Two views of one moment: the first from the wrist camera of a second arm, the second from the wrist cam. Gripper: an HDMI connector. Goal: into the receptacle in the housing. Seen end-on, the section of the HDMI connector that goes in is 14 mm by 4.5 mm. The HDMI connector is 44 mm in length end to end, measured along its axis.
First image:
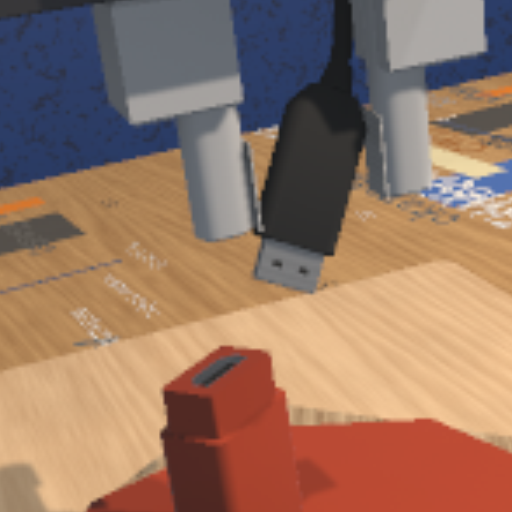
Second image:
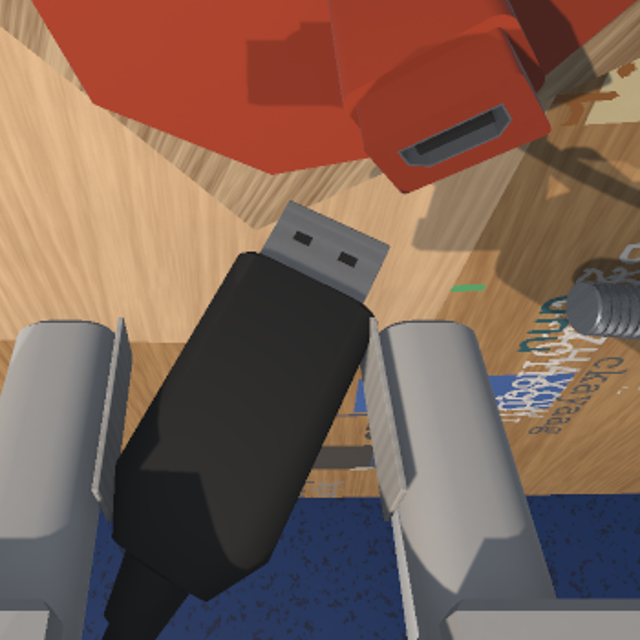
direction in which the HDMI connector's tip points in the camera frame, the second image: [0.49, -0.79, 0.38]
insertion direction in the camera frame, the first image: [0.10, 0.93, 0.35]
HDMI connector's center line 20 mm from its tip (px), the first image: (305, 197)
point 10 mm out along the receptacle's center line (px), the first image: (209, 327)

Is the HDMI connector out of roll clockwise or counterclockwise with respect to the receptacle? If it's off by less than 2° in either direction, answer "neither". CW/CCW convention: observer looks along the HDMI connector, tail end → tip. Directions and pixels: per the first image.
clockwise
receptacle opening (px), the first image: (217, 369)
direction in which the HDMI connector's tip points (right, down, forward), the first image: [-0.25, 0.97, -0.05]
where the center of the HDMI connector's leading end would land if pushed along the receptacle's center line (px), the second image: (328, 152)

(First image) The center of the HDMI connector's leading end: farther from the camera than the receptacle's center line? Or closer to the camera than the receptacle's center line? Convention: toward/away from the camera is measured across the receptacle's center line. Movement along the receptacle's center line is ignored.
farther

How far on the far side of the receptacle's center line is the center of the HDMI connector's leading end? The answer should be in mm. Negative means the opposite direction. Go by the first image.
7.4
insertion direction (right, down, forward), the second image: [0.01, -0.77, 0.63]
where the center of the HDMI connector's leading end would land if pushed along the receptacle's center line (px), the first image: (290, 344)

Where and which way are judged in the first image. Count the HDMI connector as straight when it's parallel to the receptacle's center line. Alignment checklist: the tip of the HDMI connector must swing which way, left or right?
right
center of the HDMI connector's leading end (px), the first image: (281, 286)

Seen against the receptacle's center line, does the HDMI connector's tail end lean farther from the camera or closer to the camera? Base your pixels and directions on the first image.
farther
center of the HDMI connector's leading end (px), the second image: (338, 228)
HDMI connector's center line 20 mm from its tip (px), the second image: (266, 364)
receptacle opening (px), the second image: (456, 140)
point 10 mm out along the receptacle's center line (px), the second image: (472, 194)

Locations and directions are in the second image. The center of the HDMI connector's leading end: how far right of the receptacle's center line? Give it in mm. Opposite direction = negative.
-17.6
